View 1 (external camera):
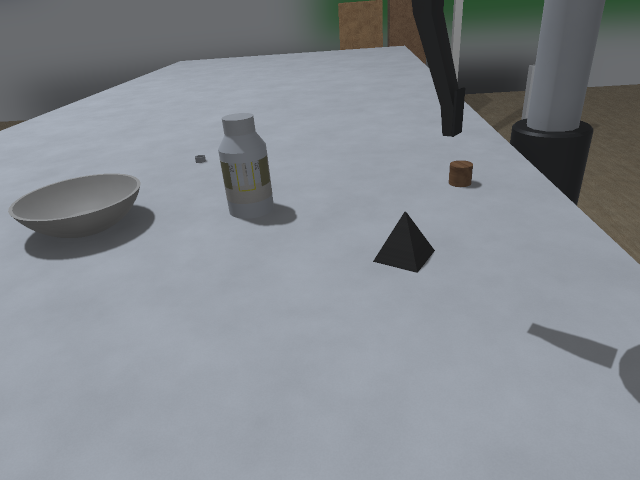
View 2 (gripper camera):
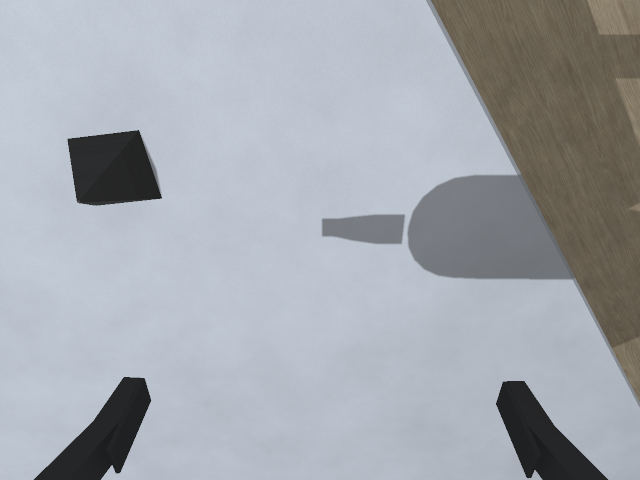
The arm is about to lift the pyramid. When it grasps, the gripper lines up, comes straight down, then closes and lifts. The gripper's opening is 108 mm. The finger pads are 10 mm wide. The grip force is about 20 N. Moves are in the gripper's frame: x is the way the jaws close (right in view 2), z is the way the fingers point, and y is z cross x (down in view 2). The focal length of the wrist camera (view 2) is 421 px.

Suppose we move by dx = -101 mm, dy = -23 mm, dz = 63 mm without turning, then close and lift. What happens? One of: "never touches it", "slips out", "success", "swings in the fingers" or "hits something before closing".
never touches it
